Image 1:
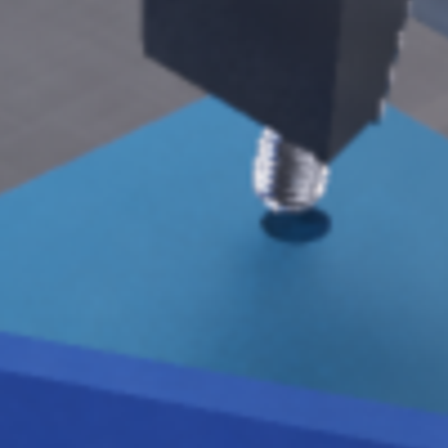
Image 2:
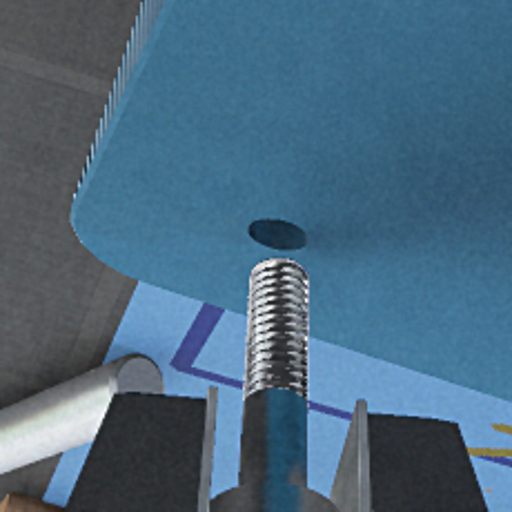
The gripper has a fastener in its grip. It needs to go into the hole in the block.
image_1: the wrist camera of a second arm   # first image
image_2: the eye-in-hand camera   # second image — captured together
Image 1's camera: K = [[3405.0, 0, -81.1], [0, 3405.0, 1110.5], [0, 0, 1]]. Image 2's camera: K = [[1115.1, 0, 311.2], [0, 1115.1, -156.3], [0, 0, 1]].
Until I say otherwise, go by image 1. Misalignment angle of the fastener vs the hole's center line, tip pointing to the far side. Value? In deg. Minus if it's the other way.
12
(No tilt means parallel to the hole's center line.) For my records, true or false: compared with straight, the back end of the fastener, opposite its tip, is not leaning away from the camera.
True
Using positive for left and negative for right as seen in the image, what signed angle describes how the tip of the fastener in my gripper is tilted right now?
6°
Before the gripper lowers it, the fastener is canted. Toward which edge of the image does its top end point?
Right
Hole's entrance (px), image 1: [296, 223]
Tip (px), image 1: [287, 188]
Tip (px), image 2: [279, 274]
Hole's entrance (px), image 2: [278, 234]
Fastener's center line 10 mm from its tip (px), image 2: [274, 421]
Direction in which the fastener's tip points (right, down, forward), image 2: [0.01, -0.53, 0.85]
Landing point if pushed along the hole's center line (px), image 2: [286, 239]
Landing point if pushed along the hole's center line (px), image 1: [284, 225]
